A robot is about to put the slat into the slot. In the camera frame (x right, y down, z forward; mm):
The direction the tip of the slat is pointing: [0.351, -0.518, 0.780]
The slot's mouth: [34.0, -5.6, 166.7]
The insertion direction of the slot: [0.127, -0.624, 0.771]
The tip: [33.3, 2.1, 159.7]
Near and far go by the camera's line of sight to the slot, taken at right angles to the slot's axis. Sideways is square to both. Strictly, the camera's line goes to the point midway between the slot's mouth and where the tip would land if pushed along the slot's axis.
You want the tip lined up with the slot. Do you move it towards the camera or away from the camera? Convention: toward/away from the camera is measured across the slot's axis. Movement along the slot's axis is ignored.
Towards
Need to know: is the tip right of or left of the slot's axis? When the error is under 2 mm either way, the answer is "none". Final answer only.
none
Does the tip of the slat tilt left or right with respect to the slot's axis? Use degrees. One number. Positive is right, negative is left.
12
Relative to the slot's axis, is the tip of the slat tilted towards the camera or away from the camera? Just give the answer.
Away
